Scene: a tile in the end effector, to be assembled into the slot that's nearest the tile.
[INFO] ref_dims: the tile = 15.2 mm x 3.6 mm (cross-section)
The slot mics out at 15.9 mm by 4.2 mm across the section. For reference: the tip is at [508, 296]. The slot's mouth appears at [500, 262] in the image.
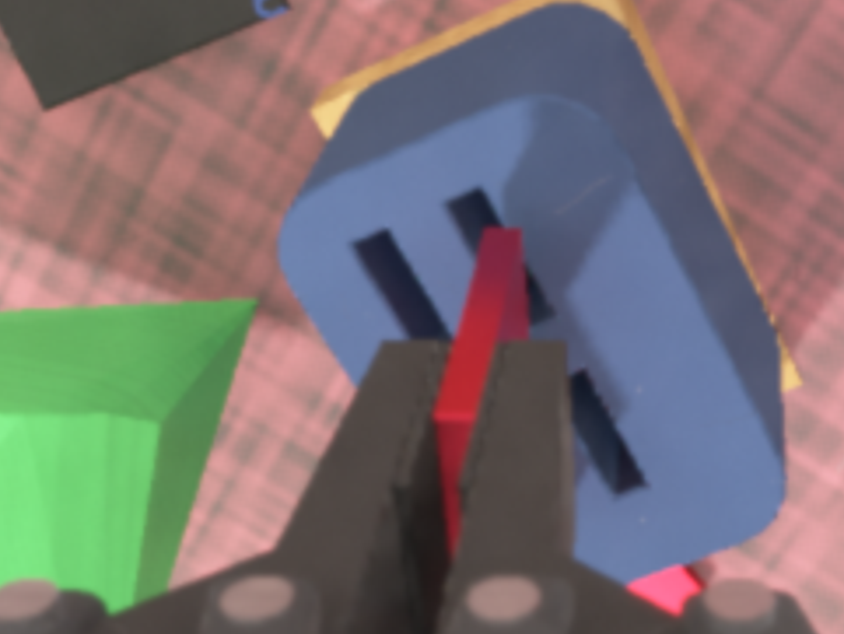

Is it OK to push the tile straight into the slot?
Not yet. Roll the tile 24° counterclockwise, as seen from its rear end. Shift the tile 2 mm left and 2 mm to the near side. Then push it straight in.
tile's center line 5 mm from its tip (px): [503, 319]
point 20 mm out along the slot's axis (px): [474, 353]
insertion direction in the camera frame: [0.00, -0.53, 0.85]
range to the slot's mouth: 17.5 cm
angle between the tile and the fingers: 1°
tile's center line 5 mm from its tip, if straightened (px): [503, 318]
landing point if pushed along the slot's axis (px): [512, 282]
